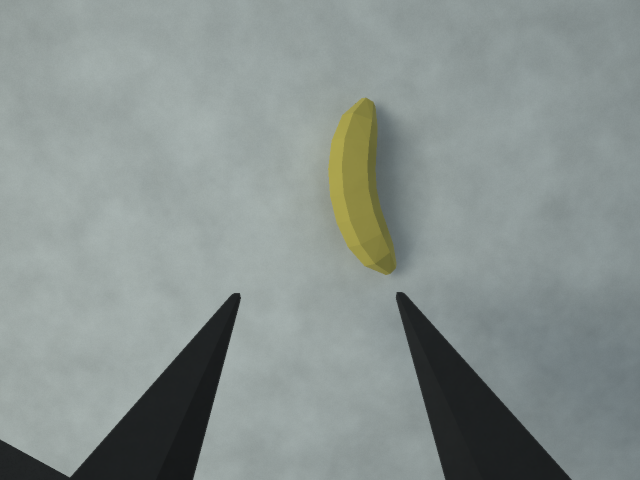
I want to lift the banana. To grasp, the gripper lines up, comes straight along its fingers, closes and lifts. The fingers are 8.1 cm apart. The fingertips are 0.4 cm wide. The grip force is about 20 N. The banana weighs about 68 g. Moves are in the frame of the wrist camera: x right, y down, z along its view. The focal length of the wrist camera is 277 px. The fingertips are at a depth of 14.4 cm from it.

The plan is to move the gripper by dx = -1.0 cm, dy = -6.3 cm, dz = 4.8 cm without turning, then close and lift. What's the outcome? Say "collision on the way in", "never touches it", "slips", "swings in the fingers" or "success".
collision on the way in

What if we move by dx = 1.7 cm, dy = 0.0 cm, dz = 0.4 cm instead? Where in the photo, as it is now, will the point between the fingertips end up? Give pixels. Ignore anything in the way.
[349, 293]

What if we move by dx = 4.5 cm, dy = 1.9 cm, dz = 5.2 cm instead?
[381, 306]

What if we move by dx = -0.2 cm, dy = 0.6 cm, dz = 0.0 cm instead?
[313, 305]

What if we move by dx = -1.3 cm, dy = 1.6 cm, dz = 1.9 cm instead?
[296, 315]
